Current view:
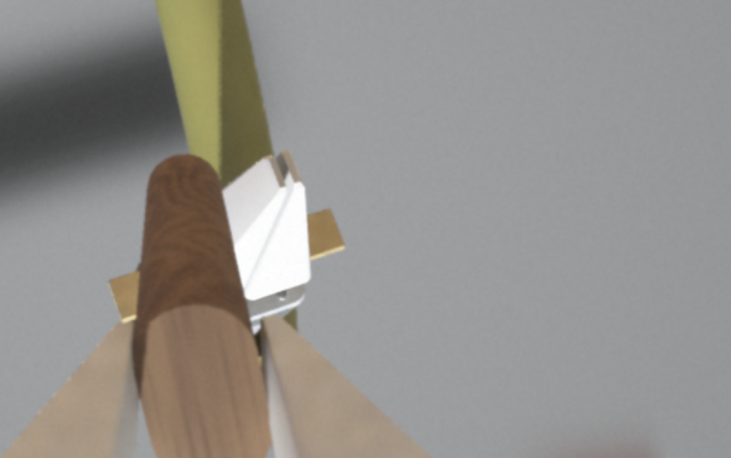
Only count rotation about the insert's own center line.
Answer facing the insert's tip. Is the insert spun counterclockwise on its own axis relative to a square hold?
no
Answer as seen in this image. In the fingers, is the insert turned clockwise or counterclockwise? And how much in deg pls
counterclockwise, 9 deg
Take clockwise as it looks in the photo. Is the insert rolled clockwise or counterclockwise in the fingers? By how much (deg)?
counterclockwise, 9 deg
